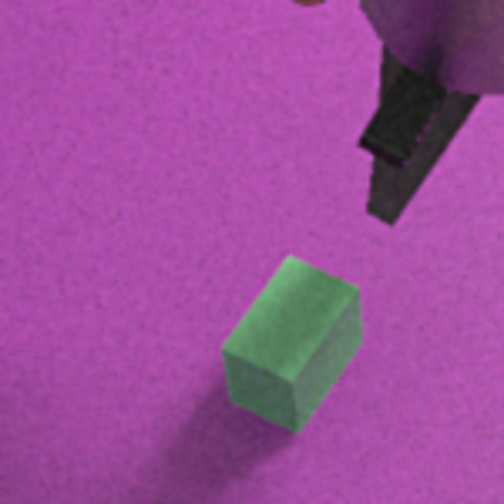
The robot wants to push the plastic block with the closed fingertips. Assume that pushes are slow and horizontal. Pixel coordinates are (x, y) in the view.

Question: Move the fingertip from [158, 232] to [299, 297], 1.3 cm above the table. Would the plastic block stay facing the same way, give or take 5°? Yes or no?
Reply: No
